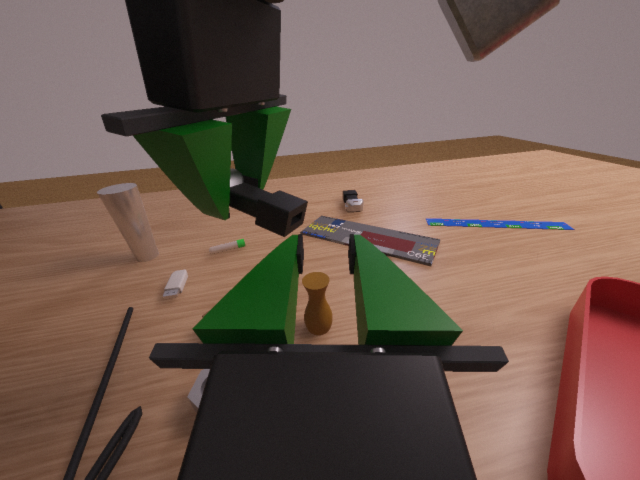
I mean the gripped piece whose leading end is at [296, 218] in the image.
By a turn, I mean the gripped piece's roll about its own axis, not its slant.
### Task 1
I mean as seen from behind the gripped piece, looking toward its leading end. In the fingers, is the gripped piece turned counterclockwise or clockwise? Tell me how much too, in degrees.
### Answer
7° counterclockwise
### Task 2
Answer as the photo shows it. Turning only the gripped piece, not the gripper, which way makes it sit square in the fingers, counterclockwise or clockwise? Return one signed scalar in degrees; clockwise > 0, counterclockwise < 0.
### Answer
-7
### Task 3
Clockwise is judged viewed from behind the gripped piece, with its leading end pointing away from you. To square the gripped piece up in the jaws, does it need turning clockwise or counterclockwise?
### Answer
clockwise
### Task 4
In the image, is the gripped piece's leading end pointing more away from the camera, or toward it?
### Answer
toward
